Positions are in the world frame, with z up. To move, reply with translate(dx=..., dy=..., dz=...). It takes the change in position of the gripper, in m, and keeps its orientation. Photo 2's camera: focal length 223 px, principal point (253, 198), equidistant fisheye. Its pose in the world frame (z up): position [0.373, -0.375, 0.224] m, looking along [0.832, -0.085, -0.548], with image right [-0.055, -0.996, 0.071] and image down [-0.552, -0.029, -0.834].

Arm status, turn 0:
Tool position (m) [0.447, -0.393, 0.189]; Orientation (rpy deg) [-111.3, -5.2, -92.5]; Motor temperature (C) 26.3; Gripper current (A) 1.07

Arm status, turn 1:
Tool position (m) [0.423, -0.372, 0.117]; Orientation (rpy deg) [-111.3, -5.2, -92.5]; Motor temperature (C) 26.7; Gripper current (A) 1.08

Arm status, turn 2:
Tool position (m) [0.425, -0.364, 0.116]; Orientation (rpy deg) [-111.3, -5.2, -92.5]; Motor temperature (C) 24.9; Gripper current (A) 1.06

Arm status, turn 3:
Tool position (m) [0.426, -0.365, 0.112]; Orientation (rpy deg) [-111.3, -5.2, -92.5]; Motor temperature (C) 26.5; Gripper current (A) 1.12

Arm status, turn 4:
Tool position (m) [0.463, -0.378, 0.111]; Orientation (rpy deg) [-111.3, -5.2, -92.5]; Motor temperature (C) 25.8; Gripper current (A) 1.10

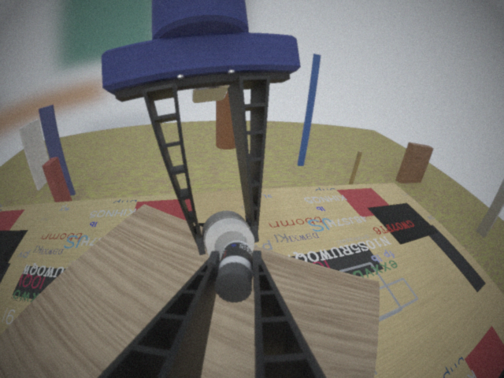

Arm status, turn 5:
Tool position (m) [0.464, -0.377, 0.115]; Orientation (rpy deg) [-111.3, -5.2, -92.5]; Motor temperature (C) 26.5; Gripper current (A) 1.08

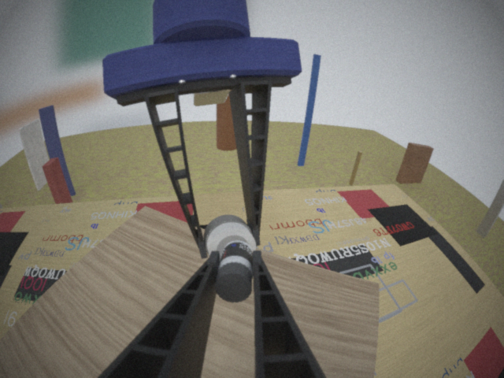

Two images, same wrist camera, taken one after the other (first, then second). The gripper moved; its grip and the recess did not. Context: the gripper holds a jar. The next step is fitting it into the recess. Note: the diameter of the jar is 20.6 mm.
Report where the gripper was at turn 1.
[0.423, -0.372, 0.117]

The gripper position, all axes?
[0.464, -0.377, 0.115]

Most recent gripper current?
1.08 A
